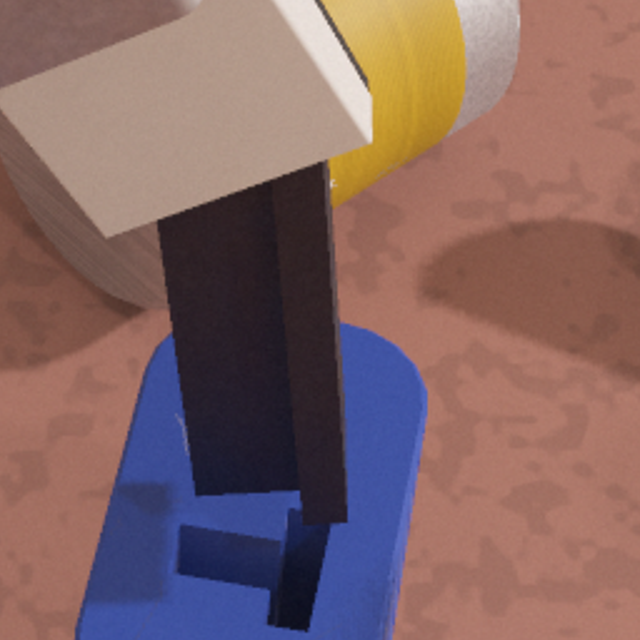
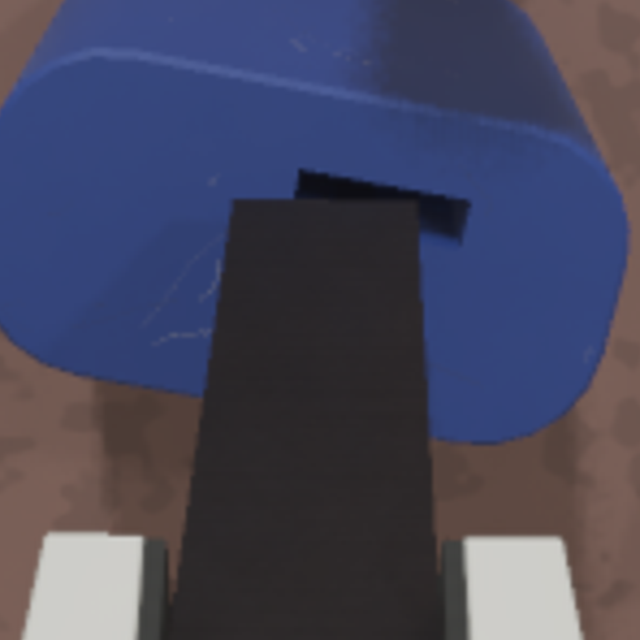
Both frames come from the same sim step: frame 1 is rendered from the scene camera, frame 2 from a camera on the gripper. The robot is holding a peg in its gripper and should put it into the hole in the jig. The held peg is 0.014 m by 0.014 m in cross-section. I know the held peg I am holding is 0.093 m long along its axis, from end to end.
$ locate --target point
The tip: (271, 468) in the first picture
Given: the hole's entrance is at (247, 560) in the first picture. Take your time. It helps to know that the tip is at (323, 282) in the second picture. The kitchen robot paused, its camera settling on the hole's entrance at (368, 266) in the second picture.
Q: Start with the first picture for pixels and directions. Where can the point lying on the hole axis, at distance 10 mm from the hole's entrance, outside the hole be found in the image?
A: (252, 494)

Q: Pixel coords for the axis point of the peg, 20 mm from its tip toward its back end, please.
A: (255, 318)

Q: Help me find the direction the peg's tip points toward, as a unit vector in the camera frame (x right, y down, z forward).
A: [0.12, 0.54, 0.84]

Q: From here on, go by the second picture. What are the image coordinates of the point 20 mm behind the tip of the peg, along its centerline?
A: (318, 411)

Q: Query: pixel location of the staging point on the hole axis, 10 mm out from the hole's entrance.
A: (371, 308)

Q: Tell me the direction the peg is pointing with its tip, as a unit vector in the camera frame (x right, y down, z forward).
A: [0.01, -0.45, 0.89]

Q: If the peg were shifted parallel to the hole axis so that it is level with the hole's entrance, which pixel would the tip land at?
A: (323, 245)

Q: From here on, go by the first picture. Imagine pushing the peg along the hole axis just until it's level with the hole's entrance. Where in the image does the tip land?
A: (265, 529)

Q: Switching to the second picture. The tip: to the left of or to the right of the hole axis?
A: Left

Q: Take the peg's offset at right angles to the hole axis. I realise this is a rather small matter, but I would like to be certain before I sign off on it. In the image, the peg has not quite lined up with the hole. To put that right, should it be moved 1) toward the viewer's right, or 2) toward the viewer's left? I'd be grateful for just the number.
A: 1

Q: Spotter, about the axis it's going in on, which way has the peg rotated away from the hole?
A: Counterclockwise

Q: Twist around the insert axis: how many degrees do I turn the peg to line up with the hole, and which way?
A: 10.4°, clockwise

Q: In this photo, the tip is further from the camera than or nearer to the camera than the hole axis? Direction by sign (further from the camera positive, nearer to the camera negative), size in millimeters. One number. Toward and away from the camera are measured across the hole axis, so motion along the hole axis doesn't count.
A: -2.0

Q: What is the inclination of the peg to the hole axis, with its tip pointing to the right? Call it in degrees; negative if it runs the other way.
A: +1.8

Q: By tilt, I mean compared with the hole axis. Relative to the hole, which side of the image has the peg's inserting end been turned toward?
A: Right

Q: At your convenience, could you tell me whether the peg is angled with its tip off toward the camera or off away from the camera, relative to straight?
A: Toward

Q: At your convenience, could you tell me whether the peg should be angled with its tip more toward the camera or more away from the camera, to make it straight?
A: Away

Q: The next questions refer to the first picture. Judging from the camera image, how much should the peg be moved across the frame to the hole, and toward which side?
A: 1.6 mm toward the left

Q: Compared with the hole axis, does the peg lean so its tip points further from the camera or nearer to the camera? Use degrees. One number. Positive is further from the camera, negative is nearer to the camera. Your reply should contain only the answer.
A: -0.9
